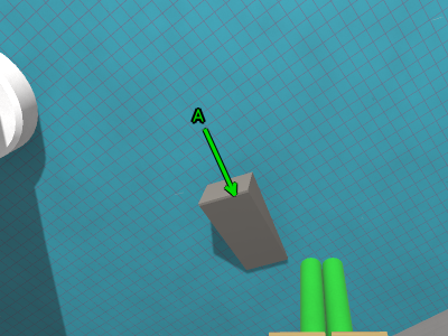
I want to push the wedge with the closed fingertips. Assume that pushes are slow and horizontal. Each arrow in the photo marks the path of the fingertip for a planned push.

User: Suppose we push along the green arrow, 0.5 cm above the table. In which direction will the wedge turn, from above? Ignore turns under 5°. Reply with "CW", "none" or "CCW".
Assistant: none
